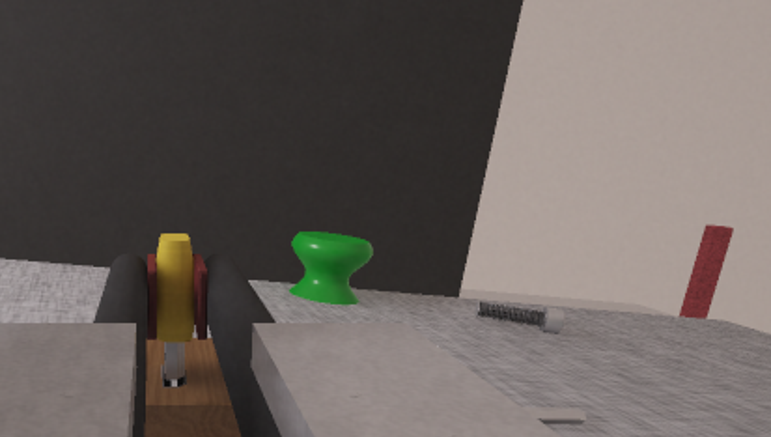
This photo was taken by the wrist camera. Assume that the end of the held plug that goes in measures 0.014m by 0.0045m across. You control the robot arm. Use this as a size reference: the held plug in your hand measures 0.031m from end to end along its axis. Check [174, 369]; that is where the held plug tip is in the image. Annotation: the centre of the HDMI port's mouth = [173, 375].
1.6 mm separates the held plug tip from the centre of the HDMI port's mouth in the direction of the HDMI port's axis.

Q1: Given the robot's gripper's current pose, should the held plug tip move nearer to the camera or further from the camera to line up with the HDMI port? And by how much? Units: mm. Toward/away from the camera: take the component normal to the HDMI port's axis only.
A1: 0 mm
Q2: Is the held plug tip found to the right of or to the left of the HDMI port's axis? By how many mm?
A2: 0 mm
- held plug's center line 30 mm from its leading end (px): [174, 243]
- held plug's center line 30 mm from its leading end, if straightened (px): [174, 243]
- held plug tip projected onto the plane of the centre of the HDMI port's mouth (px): [173, 376]
